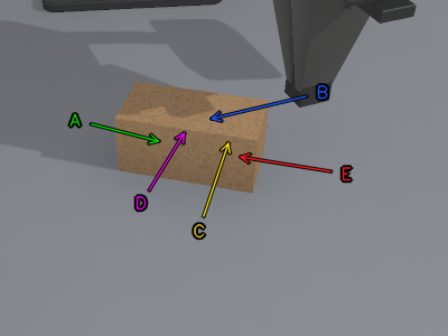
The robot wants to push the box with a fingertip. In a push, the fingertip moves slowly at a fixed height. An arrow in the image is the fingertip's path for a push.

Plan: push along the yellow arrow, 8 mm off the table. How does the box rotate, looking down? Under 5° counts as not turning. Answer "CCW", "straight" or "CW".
CCW
